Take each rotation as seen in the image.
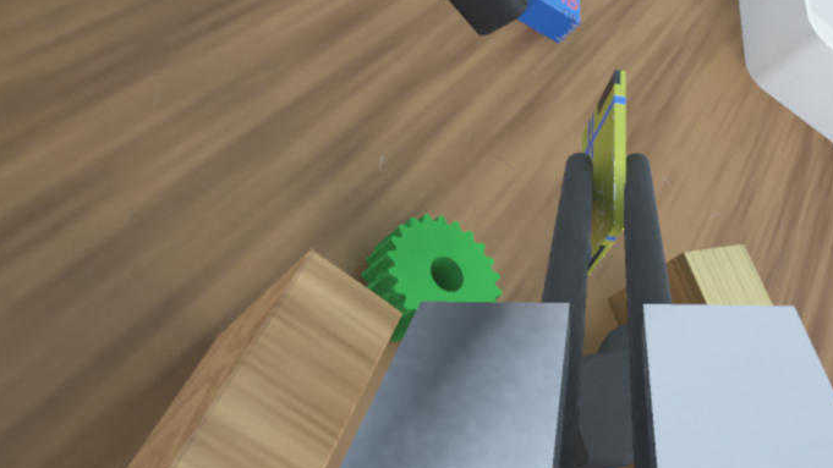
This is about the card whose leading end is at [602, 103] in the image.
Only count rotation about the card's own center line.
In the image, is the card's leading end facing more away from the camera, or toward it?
away

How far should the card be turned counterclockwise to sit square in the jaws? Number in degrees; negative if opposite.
+16
